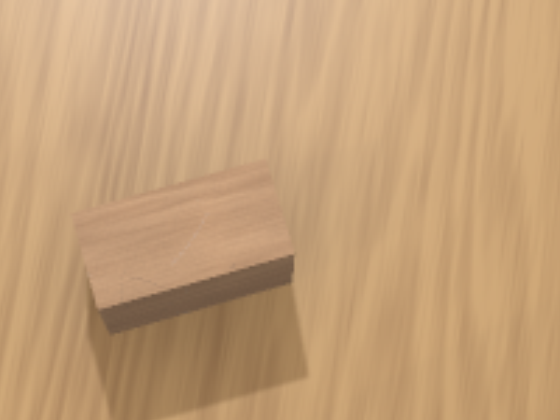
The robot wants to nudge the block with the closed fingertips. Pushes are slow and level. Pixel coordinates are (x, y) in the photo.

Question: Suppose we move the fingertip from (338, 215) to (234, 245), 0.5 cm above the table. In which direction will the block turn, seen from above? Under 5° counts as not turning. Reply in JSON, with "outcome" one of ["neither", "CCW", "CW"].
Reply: {"outcome": "neither"}
